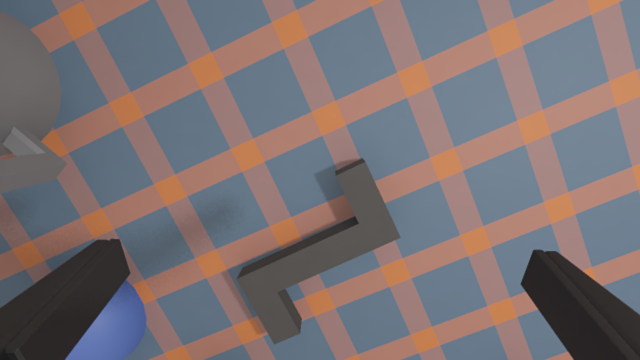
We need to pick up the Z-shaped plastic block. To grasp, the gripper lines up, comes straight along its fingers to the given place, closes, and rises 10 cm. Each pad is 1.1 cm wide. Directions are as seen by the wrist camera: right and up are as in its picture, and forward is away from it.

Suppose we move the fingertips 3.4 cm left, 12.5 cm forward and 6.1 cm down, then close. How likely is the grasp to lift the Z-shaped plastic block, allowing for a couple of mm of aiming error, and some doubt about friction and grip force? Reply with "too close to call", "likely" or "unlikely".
likely
